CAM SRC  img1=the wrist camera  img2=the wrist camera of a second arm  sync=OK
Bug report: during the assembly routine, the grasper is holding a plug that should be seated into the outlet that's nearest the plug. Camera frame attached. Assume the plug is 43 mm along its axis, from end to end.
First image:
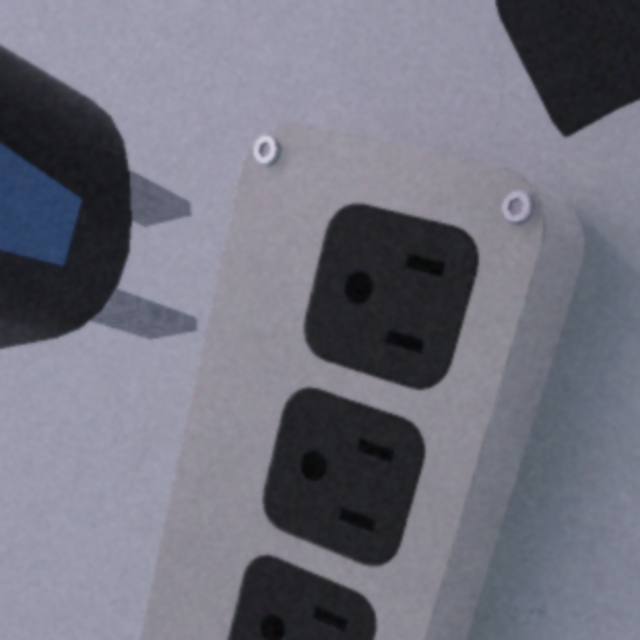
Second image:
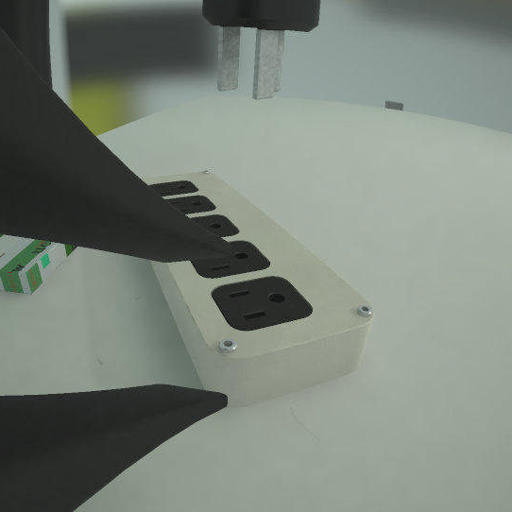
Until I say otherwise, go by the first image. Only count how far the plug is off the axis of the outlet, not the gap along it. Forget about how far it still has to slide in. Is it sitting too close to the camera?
Yes
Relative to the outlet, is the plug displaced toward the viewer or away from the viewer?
Toward the viewer
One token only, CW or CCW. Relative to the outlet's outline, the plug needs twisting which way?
CW
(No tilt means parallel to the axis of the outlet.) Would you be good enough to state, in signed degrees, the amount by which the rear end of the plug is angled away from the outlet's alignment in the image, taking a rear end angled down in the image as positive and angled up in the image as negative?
-7.6°
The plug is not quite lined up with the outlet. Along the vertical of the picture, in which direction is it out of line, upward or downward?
Downward
